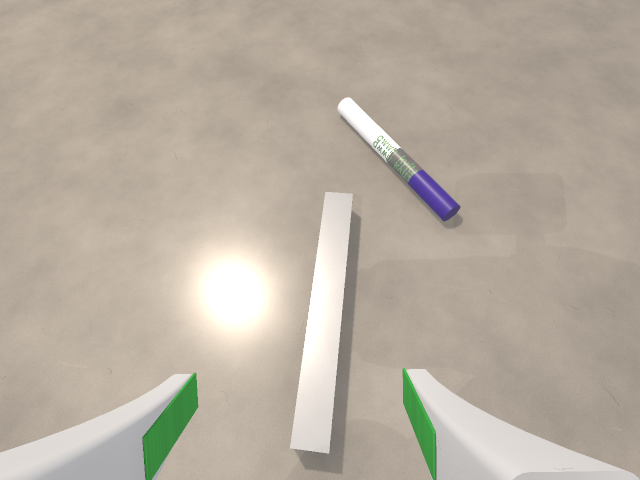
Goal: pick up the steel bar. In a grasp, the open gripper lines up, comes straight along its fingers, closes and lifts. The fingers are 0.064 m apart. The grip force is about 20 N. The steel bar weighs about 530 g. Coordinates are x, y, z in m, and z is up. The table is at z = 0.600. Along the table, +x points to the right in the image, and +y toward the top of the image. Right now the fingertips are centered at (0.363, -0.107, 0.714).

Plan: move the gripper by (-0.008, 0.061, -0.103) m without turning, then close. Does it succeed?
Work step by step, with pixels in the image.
Open fingertips: (252, 311) and (352, 308)
Their height above the table: 0.010 m
Way in: clear.
The fingers overlap it by 0.017 m from their tips.
Width at the pads: 0.021 m
Once gripped, the pads press on it about 5° from head-on.
Weight: about 530 g
Center of mass: (327, 304)
The pads can hold that.
Answer: Yes.

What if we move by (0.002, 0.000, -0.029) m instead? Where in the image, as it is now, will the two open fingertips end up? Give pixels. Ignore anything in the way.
(227, 400) and (395, 397)

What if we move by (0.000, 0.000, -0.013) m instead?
(210, 395) and (397, 391)

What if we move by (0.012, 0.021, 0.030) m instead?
(217, 288) and (456, 282)

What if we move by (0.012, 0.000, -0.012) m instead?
(244, 394) and (433, 391)
